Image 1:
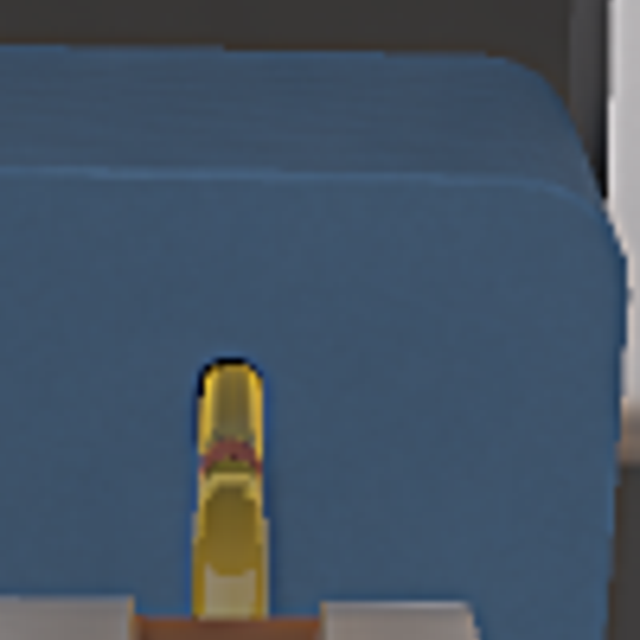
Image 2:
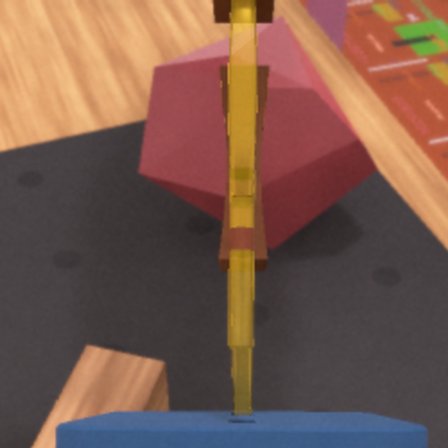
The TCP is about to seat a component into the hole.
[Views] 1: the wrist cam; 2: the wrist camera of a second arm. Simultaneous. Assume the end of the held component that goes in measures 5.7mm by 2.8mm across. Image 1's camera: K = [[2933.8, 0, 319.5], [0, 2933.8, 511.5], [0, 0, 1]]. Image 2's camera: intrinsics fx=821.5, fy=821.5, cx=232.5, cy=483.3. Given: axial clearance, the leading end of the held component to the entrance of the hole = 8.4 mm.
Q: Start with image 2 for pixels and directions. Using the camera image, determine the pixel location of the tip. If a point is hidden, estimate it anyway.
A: (241, 347)

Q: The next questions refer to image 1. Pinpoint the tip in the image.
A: (231, 417)

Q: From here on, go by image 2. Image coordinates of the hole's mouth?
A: (241, 421)

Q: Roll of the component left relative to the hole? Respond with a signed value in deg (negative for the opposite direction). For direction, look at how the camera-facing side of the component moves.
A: 0

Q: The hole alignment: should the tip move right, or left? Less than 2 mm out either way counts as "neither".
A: neither

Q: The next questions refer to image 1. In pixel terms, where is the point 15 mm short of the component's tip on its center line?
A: (229, 539)

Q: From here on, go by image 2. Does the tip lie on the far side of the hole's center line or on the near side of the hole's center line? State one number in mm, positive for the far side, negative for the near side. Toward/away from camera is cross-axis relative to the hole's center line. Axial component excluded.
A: -3.1

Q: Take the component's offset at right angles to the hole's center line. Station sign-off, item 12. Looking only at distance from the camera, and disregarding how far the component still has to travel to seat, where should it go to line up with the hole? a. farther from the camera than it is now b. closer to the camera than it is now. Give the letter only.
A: a

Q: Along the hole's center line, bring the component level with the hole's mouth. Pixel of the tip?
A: (240, 422)

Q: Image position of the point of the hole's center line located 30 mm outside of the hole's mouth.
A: (243, 155)

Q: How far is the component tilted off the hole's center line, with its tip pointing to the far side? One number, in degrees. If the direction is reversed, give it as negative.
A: 0

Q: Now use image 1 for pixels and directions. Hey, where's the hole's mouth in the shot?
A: (229, 415)

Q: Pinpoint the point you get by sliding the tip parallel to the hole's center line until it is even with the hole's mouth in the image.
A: (232, 358)

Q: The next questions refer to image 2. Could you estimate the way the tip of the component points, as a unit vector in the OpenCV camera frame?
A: [-0.01, 0.99, 0.12]

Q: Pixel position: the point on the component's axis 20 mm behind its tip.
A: (242, 162)

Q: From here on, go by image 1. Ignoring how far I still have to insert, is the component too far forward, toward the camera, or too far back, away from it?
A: It's too far forward.

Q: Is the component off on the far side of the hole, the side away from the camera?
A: No
